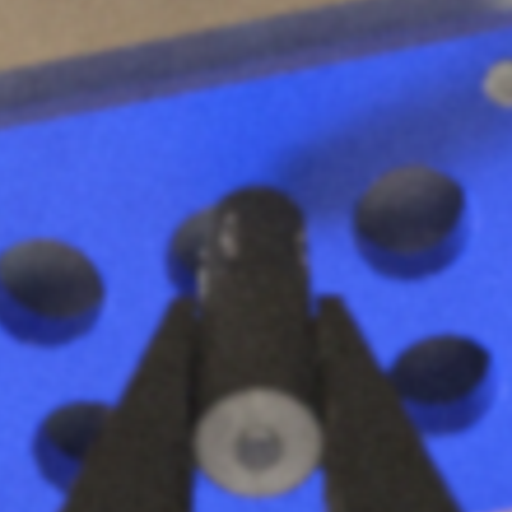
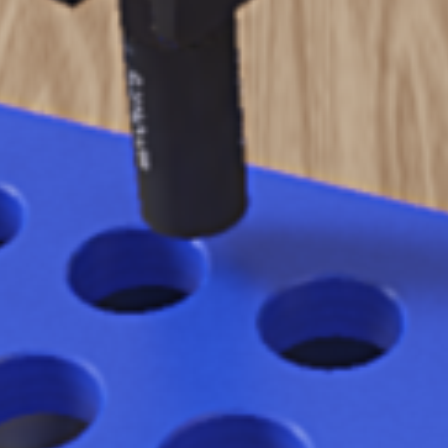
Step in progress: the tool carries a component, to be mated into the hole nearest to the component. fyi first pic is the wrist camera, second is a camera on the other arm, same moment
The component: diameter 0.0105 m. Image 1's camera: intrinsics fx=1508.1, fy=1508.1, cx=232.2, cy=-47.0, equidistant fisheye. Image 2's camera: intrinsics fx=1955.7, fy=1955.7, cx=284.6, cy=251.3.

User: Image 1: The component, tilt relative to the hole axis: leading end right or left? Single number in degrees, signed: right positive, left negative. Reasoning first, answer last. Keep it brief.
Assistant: Leading end at (256, 230)
30 mm back along its center line: (257, 362)
If it were straight, that would be at (257, 362)
The difference has a component of 0.0 px right
At about 11.82 px/mm, that's 0.0 / 11.82 = 0.0 mm
Its back end leans asin(0.0 / 30) = 0° that way
So: 0
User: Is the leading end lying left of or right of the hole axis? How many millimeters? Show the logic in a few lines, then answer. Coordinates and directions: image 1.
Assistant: Leading end at (256, 230), hole at (228, 261)
Gap along the axis ≈ 4.7 mm
Pushed straight in, it lands at (255, 213)
Its miss has a component of 26.7 px right
Scale that way ≈ 9.37 px/mm
Offset = 26.7 / 9.37 = 2.8 mm
So: right, 2.8 mm
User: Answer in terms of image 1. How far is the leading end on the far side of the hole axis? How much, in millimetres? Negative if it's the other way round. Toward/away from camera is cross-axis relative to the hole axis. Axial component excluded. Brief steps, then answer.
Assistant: Image 1: leading end at (256, 230), hole at (228, 261)
Image 2: leading end at (194, 209), hole at (137, 267)
Let g be the gap along the axis, d the offset away from image 1's camera, and s the offset to the right in image 1
s ≈ 2.8 mm
In image 1 it looks -3.3 mm out along the axis: 0.4 g + 0.92 d - 0.02 s = -3.3
In image 2 it looks 4.9 mm out along the axis: 0.78 g - 0.44 d - 0.44 s = 4.9
Solving: g = 4.7 mm, d = -5.6 mm
So: -5.6
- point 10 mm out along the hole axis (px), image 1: (227, 299)
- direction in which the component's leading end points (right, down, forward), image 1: [0.01, -0.20, 0.98]
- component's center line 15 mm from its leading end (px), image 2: (183, 76)
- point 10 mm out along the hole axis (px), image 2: (128, 183)
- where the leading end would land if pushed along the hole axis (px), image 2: (197, 248)
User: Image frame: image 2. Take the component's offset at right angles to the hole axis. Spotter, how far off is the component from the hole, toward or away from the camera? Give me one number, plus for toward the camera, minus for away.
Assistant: -2.1 mm
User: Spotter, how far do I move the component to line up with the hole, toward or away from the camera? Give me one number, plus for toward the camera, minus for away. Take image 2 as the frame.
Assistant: +2.1 mm
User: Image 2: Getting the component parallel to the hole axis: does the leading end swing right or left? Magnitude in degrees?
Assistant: 0 degrees
